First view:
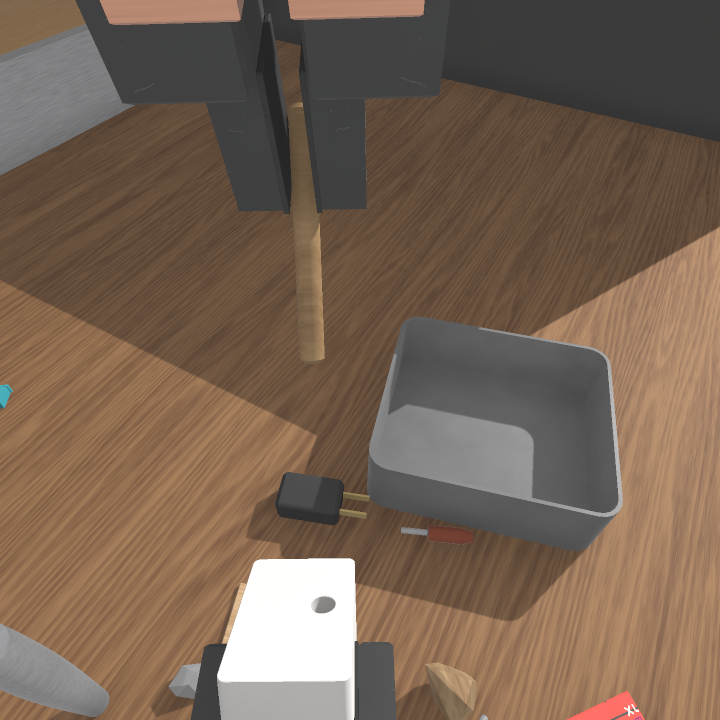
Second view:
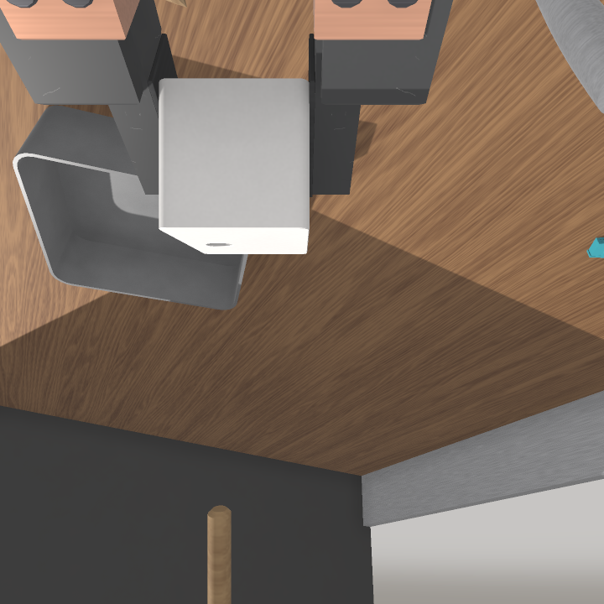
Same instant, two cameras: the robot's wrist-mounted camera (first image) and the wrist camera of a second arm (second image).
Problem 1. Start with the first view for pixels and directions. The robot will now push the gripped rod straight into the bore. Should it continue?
Yes. It's lined up and straight, so push it straight in.
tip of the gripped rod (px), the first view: (312,362)
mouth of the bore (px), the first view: (322,604)
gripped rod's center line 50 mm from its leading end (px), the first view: (302,116)
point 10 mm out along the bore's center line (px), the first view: (321,569)
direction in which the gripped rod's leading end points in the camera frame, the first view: [0.02, 0.97, 0.24]
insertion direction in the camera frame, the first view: [0.02, 0.97, 0.25]
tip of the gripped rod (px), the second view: (219,508)
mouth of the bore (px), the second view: (219,245)
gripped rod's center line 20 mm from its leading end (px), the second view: (219,593)
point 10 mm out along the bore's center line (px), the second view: (219,287)
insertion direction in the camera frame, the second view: [0.00, -1.00, 0.01]
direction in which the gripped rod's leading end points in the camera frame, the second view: [0.00, -1.00, 0.00]
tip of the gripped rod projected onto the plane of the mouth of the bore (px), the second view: (219,245)
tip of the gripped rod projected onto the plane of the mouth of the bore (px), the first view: (322,603)
